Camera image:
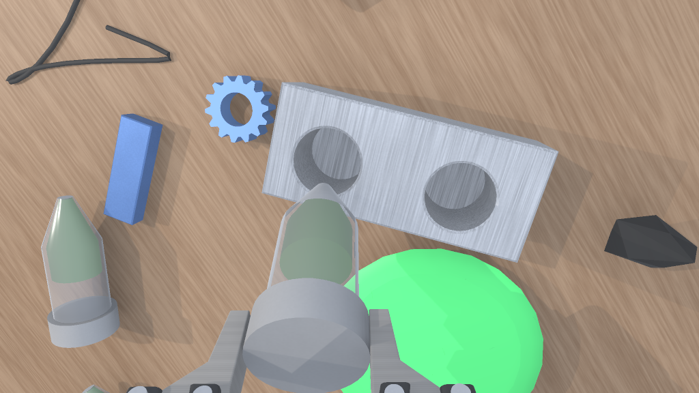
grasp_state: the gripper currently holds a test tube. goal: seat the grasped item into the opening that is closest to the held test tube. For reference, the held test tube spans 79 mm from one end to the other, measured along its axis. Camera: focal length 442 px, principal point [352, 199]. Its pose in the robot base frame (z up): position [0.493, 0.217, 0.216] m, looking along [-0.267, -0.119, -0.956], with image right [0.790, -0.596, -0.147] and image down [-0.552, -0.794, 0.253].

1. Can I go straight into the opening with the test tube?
Not yet. Swing the test tube's back end 8 deg left and 21 deg up in the image, pivoting on its leading end. Shift the test tube 0.010 m up in the image. Then slide it straight in.
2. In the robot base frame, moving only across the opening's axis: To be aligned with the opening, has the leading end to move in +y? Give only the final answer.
Yes
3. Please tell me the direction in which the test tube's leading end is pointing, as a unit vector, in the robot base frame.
[0.11, 0.37, -0.92]
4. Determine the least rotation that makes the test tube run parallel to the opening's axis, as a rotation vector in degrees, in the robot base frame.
[-22, 7, 0]
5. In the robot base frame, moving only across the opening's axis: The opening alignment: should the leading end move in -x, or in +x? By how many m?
+x, 0.006 m
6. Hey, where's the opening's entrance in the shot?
[326, 162]
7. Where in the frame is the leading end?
[323, 190]
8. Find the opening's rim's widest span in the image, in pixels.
69 px
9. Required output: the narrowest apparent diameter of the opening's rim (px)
66 px
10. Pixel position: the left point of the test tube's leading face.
[314, 190]
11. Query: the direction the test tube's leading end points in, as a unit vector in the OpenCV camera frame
[0.00, -0.59, 0.81]
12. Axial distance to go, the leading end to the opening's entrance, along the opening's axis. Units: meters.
0.008 m
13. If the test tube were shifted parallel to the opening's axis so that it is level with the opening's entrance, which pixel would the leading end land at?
[327, 185]
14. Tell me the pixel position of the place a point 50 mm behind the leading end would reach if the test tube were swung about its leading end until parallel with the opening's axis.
[288, 228]
